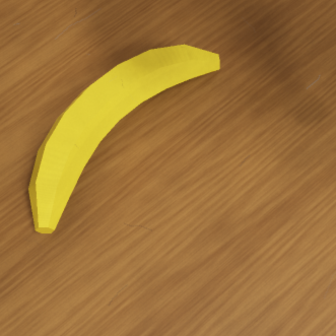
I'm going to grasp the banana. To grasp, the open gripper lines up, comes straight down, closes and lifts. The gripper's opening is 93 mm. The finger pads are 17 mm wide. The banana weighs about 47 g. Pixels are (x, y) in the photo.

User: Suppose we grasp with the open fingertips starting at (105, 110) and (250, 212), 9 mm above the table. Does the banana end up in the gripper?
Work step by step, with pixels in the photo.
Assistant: Way in: a finger hits the banana at (100, 95).
Answer: No.
